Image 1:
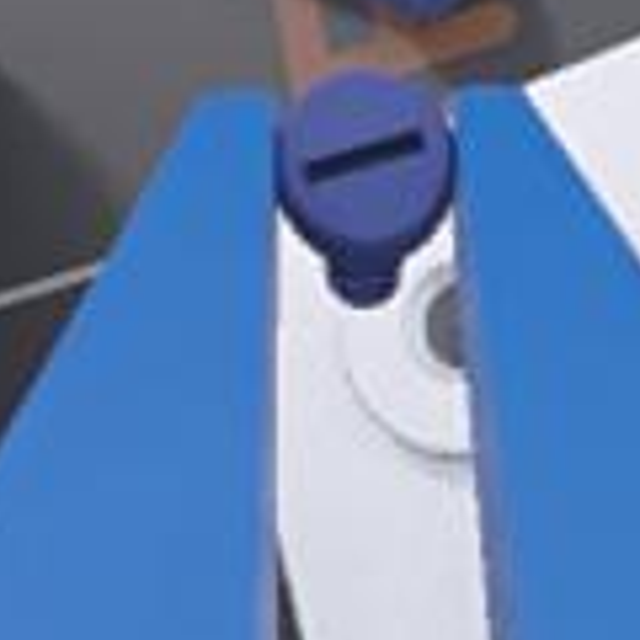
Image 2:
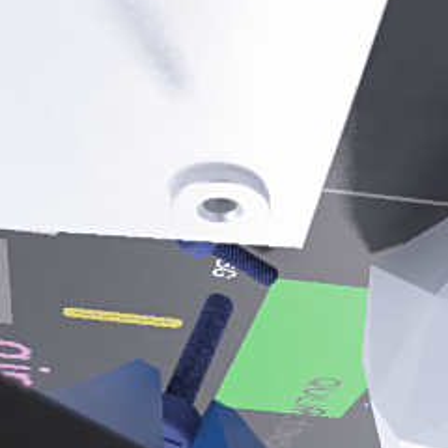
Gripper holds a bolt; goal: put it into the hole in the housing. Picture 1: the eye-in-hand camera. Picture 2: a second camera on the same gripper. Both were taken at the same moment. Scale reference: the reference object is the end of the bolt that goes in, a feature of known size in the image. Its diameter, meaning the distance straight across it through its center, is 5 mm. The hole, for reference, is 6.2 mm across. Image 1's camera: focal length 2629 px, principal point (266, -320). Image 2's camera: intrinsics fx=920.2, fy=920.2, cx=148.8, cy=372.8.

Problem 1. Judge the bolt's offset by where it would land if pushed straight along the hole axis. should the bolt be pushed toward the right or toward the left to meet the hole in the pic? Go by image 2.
toward the left

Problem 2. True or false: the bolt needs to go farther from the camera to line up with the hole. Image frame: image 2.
True

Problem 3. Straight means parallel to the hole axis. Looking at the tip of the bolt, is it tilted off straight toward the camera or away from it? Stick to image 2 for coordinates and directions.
Away

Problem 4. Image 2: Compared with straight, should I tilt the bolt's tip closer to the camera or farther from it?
Closer to the camera.

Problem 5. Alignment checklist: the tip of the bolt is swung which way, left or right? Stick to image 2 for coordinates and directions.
right

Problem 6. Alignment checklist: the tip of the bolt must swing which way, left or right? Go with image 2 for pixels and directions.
left

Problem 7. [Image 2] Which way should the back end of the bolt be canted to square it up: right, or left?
It should be canted right.
